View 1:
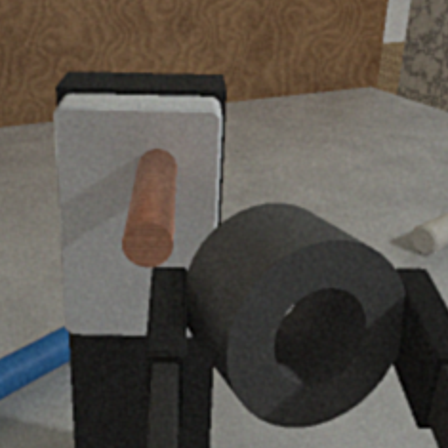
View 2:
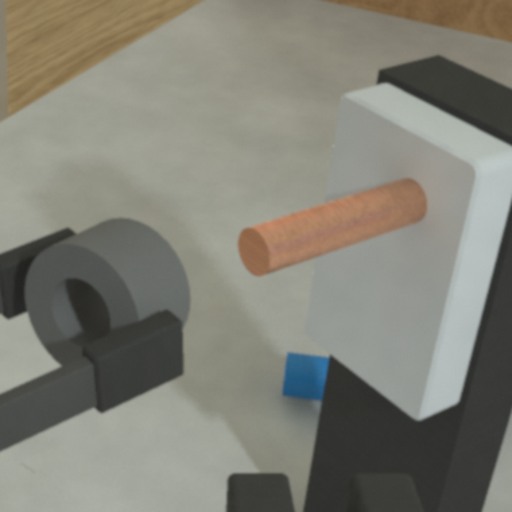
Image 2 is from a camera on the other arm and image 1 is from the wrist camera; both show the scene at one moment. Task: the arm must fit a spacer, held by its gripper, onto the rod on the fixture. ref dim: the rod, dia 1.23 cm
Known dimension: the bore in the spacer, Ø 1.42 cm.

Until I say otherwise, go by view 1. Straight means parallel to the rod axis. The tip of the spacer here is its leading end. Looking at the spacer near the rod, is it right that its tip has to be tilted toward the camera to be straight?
Yes
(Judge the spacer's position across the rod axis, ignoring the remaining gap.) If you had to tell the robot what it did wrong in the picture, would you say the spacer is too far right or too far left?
I'd say it's too far right.
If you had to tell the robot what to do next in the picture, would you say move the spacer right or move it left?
I'd say move it left.
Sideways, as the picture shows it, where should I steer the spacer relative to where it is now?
Further left
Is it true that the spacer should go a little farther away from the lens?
Yes
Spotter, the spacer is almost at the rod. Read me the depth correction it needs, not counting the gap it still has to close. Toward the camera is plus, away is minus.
-18.2 mm
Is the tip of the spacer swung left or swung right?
It's swung left.
